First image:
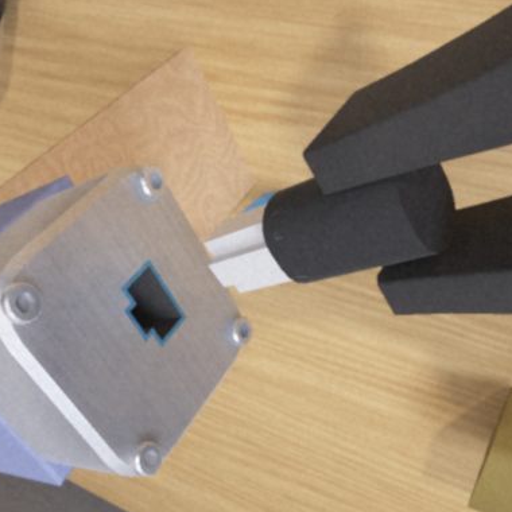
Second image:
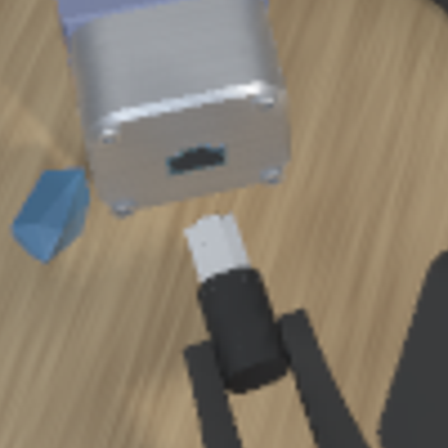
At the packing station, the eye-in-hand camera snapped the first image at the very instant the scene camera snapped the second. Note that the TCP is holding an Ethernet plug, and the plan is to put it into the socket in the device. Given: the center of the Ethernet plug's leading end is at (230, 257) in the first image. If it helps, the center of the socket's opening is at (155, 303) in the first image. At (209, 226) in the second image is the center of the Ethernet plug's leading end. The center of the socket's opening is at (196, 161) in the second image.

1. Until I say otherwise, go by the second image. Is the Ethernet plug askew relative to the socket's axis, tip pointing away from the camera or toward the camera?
Away
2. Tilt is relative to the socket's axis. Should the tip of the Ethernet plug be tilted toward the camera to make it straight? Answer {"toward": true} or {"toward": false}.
{"toward": true}
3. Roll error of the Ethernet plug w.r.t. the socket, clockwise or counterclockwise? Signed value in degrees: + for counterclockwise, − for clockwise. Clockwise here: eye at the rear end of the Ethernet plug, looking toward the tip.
3
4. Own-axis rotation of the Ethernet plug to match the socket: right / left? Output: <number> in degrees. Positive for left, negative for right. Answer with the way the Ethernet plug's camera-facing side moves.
-3
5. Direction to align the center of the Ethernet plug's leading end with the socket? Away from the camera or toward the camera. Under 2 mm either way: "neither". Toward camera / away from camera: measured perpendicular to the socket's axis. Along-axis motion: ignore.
Toward
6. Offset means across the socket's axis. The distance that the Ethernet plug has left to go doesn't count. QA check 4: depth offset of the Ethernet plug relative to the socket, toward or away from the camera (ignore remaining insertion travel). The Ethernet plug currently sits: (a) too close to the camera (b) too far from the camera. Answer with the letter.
b
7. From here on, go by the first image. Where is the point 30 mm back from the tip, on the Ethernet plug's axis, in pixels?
(371, 213)
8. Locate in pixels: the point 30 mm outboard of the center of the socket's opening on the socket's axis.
(285, 285)
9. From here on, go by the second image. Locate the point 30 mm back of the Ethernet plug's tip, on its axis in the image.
(246, 341)
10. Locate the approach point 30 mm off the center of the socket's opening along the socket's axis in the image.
(220, 278)
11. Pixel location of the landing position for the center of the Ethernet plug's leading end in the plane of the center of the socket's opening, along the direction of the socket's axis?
(201, 184)
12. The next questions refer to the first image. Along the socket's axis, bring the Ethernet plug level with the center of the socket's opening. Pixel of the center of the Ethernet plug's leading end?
(187, 265)
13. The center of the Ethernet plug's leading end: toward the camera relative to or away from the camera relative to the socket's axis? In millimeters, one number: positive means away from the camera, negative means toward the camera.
10.0
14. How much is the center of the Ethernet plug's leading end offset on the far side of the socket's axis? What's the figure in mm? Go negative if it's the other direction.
10.0
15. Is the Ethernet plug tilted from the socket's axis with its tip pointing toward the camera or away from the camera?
Away
